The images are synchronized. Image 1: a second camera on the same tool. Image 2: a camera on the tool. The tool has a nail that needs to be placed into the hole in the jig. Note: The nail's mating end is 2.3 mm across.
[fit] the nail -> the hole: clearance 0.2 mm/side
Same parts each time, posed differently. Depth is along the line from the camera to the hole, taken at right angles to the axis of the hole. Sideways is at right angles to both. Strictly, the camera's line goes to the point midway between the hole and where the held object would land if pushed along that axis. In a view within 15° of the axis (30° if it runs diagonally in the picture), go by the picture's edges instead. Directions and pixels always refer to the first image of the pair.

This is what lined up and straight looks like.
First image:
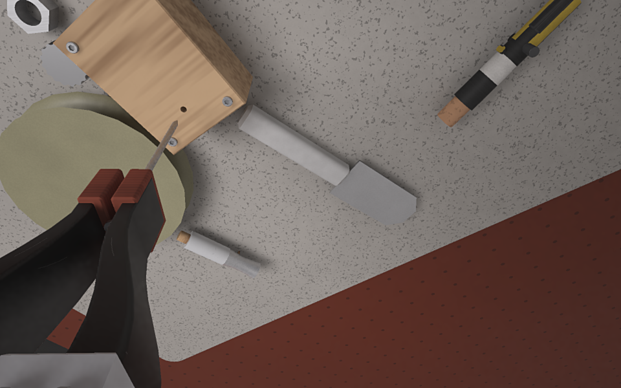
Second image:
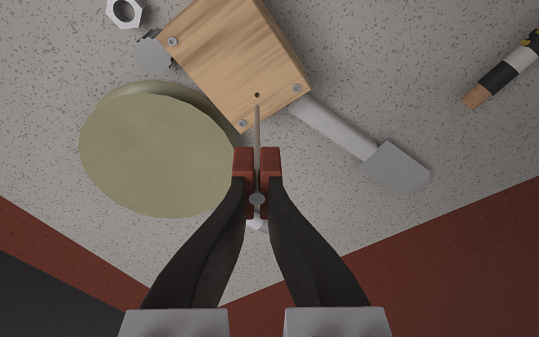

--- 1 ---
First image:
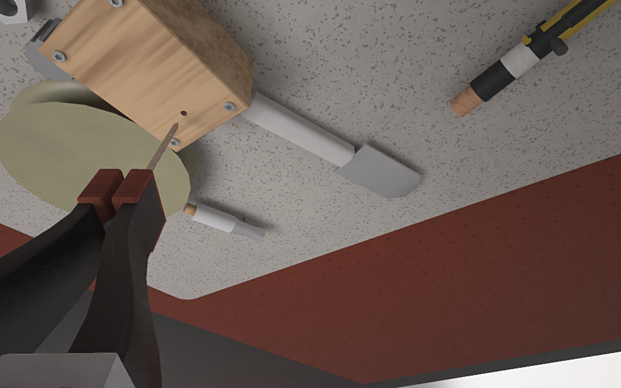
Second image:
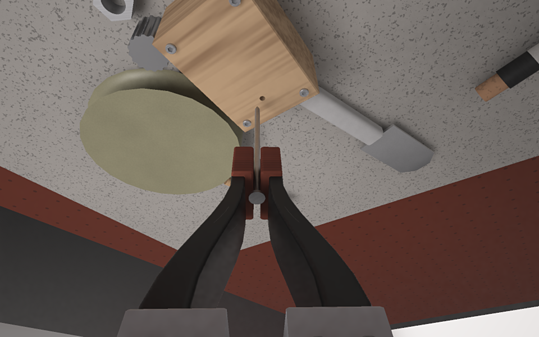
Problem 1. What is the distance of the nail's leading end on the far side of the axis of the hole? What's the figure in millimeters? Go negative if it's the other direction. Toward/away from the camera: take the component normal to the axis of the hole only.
3.0

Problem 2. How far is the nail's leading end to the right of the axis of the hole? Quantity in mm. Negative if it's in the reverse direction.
-1.2

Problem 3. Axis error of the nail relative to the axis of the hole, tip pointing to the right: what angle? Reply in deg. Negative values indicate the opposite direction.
6

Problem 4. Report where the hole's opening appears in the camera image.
(184, 113)

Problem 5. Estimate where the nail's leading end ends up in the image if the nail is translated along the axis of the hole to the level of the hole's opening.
(179, 117)

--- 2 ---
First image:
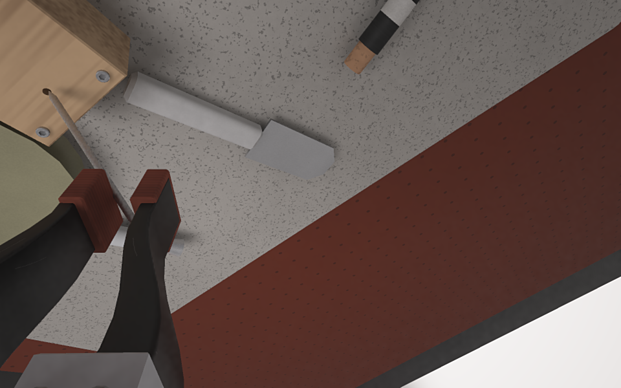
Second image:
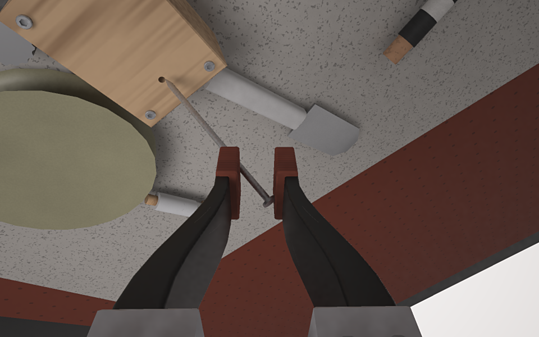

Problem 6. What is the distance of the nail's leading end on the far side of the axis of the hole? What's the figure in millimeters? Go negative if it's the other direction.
-2.0

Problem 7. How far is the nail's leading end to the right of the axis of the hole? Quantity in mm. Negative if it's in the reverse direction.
0.5

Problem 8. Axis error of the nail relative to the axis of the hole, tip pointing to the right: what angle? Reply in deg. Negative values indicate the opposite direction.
-28

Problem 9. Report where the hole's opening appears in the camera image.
(47, 91)

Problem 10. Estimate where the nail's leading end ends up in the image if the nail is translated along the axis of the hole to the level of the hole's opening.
(50, 87)

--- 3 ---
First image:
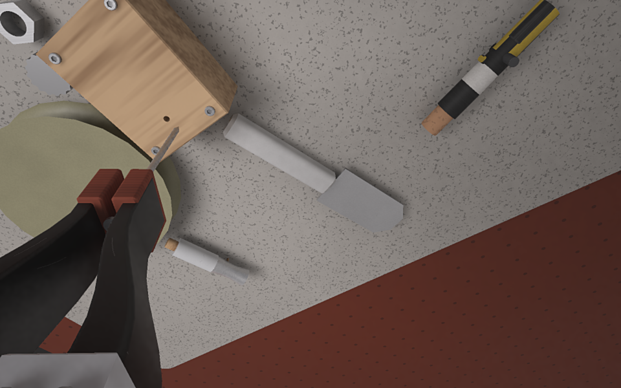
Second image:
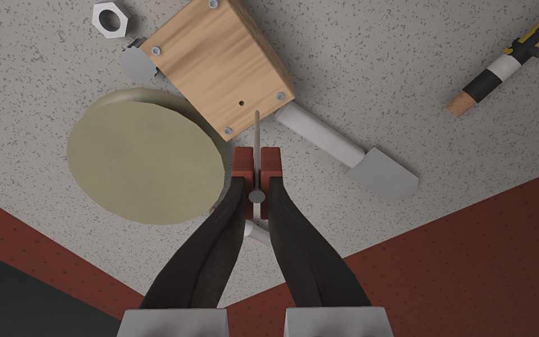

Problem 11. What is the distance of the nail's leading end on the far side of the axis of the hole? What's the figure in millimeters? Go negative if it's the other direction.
-5.6

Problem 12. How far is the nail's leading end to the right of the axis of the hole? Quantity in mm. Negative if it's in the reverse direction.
5.6

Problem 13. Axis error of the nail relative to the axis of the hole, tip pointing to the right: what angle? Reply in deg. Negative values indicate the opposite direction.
2

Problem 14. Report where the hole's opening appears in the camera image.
(166, 118)

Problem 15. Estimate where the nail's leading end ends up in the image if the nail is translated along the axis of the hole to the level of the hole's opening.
(184, 116)

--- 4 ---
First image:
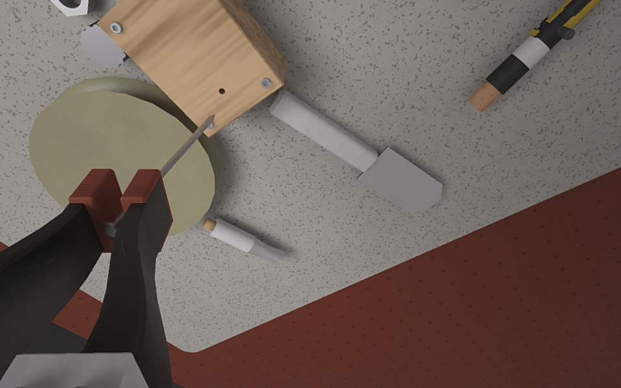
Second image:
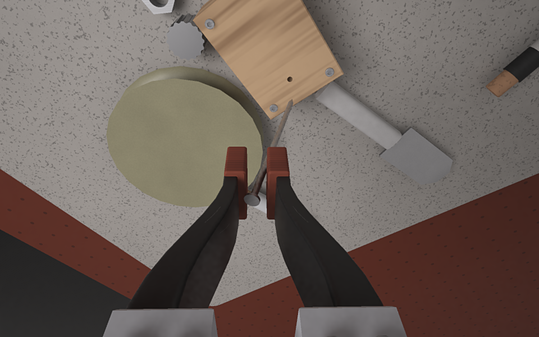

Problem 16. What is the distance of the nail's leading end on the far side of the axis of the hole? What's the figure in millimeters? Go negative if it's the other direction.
2.3

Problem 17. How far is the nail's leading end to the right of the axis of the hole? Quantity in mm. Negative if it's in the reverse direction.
0.9

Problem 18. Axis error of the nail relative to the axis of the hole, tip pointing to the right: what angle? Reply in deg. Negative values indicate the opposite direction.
12

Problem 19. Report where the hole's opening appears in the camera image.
(221, 91)

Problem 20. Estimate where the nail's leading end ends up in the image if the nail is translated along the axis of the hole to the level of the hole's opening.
(222, 96)
